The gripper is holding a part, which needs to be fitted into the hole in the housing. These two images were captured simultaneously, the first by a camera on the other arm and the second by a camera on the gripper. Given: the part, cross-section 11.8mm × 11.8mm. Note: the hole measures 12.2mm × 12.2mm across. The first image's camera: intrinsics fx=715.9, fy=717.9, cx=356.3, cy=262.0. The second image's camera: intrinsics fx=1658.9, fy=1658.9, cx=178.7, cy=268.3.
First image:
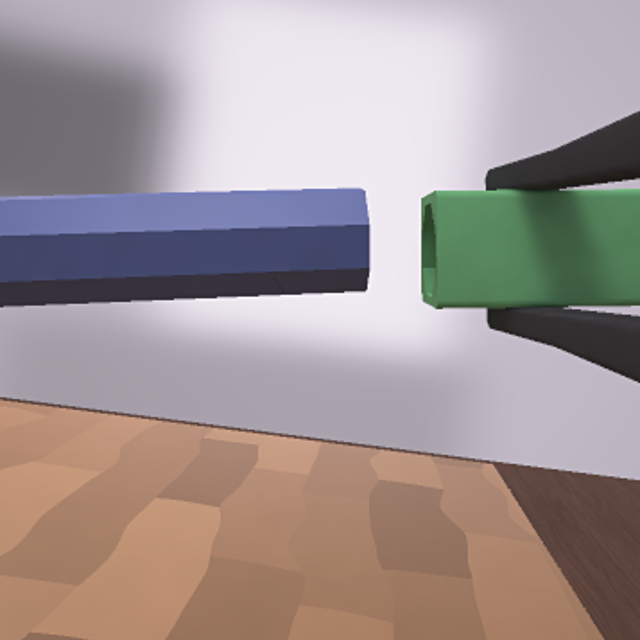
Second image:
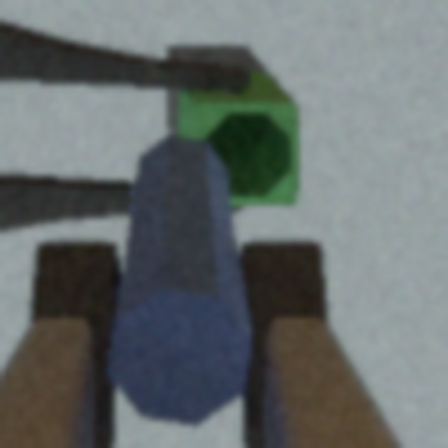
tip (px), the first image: (363, 238)
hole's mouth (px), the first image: (428, 249)
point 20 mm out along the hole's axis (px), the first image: (279, 251)
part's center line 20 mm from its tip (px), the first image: (192, 244)
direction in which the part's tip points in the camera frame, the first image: [0.99, -0.04, 0.11]
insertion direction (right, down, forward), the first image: [1.00, -0.01, 0.04]
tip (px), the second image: (179, 180)
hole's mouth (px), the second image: (247, 155)
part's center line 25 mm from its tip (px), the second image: (179, 219)
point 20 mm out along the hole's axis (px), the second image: (265, 185)
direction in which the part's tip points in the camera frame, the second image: [0.00, -0.24, 0.97]
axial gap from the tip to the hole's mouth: 9.3 mm
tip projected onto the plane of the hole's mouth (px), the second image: (174, 166)
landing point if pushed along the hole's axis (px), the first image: (440, 238)
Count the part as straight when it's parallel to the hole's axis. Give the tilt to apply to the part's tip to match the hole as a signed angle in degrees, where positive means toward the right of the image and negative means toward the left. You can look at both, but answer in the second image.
-4°
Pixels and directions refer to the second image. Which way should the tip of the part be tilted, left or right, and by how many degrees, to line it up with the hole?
Left, 4 degrees
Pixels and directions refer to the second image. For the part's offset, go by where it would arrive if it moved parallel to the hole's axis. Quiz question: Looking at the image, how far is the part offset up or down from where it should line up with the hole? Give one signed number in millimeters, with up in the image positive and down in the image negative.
-1.4 mm
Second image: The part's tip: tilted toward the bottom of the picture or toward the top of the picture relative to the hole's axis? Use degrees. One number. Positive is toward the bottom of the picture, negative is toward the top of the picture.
1
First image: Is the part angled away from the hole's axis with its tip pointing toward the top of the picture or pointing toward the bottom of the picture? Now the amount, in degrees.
1° up
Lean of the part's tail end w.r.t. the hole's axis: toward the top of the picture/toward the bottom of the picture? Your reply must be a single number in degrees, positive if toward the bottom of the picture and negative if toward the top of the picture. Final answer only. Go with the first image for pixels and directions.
1
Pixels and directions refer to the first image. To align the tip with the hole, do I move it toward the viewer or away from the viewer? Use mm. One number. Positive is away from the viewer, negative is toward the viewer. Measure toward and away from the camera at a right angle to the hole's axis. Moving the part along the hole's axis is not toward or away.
10.2
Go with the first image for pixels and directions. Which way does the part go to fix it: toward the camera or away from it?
Away from the camera, 10.2 mm.
